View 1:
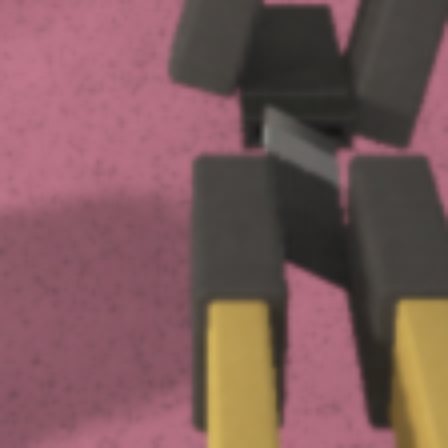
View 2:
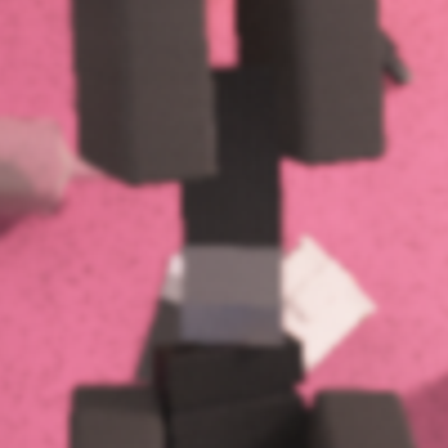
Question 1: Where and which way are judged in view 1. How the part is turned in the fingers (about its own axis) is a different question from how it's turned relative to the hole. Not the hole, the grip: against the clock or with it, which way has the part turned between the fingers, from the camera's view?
with

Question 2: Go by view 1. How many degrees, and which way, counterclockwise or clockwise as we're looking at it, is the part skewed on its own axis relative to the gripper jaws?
29 degrees clockwise

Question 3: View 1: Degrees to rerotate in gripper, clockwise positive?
-29°

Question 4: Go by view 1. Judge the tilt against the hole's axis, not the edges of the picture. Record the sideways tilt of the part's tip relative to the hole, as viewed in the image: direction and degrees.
Right, 3°

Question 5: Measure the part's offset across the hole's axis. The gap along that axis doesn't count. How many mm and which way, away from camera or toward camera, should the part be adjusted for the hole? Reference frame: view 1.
1.5 mm away from the camera.

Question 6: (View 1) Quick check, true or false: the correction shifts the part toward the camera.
False

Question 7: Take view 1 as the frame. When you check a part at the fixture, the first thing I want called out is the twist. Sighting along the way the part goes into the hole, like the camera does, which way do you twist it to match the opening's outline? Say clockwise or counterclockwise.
counterclockwise

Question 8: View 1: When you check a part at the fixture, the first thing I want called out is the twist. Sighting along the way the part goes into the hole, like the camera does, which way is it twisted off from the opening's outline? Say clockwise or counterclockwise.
clockwise
